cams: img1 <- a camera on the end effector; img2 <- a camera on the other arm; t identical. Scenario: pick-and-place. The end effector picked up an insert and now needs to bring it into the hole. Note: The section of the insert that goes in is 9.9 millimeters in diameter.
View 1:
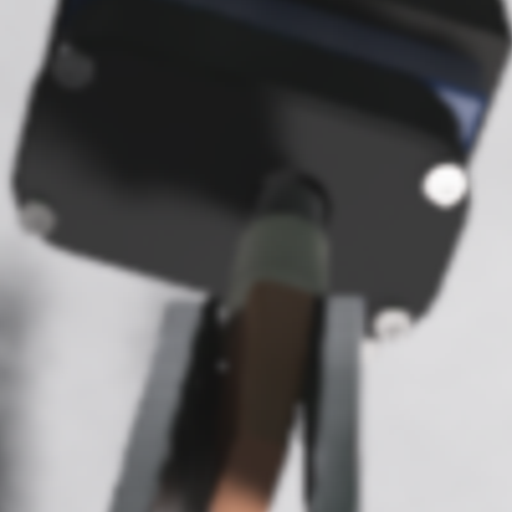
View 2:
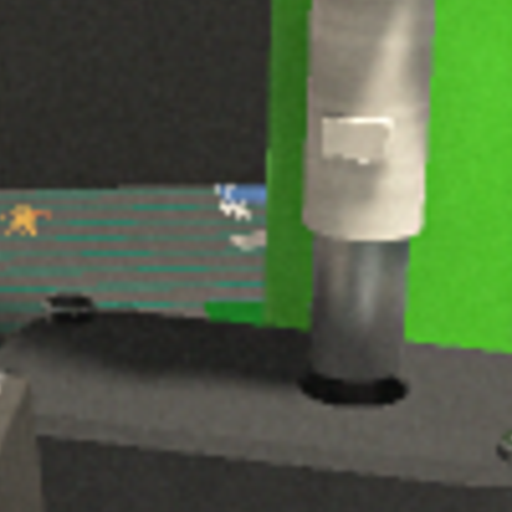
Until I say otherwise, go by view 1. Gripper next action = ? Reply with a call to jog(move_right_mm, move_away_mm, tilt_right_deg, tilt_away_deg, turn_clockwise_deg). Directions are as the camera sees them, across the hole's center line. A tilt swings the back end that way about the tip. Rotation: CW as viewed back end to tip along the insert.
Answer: jog(0.0, 0.1, 0, 0, 0)
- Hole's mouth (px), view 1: x=290, y=207
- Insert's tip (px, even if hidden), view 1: x=289, y=213
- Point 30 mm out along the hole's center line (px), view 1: x=276, y=294
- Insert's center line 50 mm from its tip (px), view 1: x=265, y=375
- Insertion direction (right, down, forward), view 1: [0.05, -0.46, 0.89]
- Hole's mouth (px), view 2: x=354, y=385
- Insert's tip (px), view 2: x=355, y=364
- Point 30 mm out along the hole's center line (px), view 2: x=367, y=111
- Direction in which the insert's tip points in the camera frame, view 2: [-0.07, 0.93, 0.36]
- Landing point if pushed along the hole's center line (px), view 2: x=354, y=385
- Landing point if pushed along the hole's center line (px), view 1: x=290, y=206
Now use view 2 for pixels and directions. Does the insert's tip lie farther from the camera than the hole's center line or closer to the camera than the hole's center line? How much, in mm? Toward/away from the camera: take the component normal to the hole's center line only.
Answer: 0 mm
